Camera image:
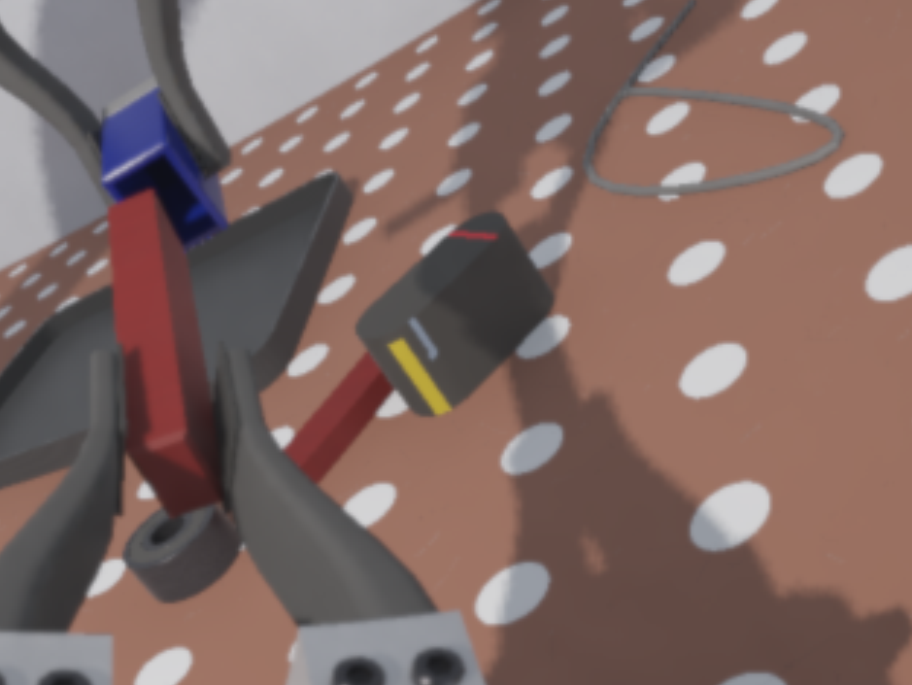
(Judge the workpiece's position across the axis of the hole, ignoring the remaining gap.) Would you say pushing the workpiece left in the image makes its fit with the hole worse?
Yes
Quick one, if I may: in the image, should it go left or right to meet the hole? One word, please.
right
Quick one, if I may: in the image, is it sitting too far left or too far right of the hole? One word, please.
left
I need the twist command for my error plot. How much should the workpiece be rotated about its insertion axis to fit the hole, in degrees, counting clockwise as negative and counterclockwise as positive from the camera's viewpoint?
10°
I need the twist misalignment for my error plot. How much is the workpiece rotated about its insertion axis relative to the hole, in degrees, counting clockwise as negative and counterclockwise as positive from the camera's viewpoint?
-10°
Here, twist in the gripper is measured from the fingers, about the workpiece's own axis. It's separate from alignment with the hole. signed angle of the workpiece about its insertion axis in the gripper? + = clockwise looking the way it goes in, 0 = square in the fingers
-25°
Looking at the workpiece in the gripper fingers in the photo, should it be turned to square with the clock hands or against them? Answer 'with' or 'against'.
with
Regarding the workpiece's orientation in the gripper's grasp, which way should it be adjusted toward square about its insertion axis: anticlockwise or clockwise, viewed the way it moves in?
Clockwise
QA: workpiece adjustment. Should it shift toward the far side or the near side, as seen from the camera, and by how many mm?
Near side, 4 mm
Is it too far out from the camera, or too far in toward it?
Too far out from the camera, 4 mm.
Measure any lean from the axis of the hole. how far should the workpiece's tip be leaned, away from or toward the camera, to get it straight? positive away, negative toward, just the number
+3°
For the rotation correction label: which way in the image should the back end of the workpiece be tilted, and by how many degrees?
Left, 2°
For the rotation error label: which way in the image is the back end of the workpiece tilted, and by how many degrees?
Right, 2°
